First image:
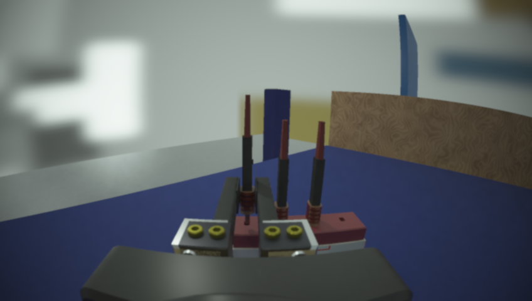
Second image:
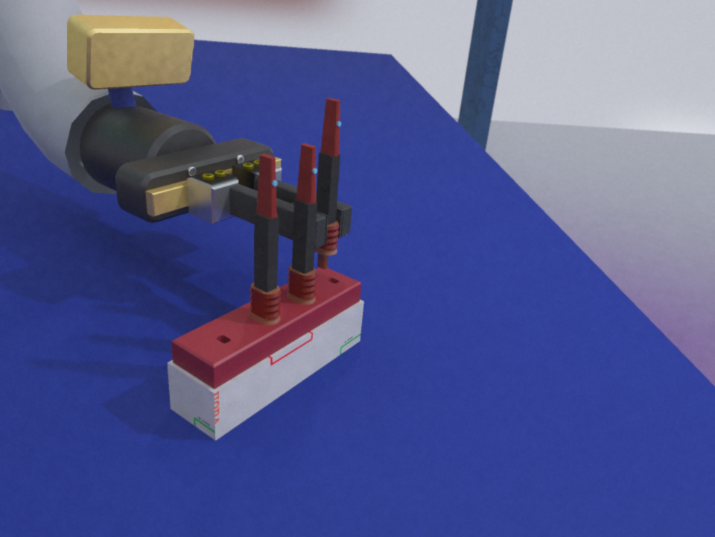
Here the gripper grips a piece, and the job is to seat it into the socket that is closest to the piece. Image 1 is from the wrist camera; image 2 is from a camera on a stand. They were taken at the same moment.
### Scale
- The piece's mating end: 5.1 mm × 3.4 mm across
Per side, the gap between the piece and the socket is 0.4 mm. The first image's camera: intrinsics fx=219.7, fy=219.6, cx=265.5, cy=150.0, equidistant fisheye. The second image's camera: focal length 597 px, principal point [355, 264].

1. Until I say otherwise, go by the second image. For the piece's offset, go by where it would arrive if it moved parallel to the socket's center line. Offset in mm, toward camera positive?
-4 mm
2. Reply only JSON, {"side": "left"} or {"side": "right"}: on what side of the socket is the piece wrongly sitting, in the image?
{"side": "left"}
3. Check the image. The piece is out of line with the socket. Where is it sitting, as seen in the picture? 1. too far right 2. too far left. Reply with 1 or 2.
2
